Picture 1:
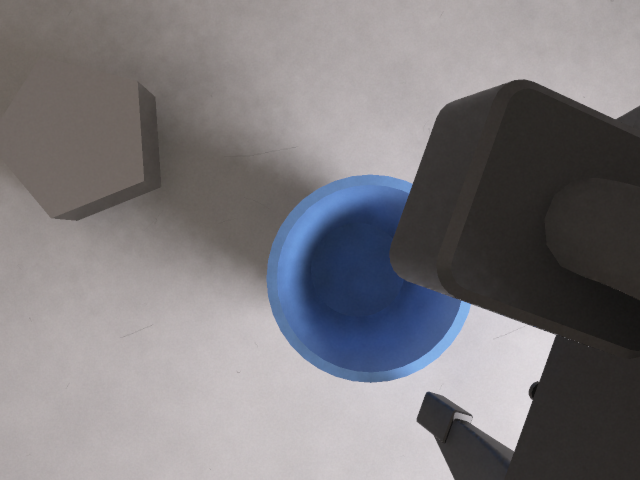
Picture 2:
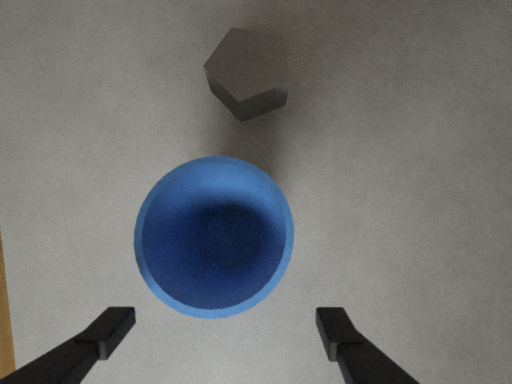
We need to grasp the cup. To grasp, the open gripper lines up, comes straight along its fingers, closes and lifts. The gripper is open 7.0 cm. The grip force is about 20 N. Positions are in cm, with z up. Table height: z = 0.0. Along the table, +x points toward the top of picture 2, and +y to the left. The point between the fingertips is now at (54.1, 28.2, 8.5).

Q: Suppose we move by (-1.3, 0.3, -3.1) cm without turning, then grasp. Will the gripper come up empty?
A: Yes
